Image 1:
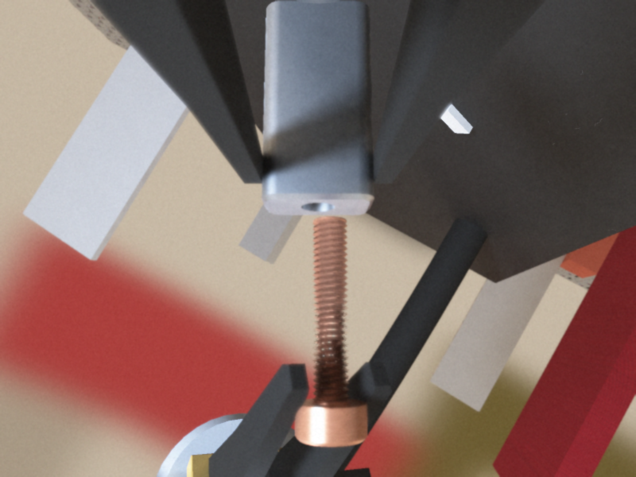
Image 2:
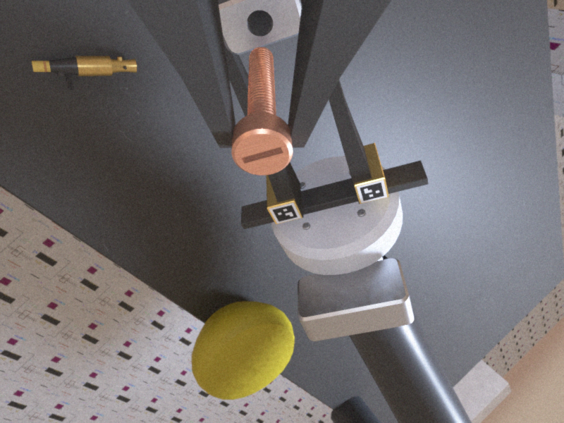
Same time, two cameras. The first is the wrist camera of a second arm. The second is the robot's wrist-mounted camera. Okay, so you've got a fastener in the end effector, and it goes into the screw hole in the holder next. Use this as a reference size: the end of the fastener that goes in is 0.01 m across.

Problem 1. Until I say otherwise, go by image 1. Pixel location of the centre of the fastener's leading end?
(330, 220)
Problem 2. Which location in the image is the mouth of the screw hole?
(318, 207)
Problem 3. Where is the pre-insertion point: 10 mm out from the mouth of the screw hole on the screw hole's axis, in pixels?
(318, 238)
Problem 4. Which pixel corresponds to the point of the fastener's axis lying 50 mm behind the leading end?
(331, 402)
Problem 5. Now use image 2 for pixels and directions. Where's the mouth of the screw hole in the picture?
(260, 23)
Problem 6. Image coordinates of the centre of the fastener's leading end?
(261, 57)
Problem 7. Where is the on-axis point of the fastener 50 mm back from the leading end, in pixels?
(262, 136)
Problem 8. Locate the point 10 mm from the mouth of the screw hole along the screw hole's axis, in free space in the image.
(260, 35)
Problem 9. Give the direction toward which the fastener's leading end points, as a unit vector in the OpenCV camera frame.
[-0.04, -0.75, 0.66]
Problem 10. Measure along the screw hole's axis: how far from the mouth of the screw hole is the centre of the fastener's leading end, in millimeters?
7 mm
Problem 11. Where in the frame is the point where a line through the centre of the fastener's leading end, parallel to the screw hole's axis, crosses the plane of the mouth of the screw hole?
(261, 49)
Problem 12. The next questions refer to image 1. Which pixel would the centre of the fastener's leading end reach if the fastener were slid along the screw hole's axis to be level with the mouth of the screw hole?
(329, 197)
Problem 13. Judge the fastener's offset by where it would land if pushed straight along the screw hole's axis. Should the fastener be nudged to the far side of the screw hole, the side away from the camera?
Yes
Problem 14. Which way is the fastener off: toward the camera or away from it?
Toward the camera, 10 mm.
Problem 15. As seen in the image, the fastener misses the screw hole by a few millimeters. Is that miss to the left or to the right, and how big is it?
To the right, 4 mm
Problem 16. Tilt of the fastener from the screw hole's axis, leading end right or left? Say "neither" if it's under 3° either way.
neither
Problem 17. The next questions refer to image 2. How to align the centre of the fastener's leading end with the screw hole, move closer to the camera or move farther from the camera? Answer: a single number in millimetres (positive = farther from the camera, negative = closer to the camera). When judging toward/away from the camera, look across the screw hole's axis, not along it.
-11
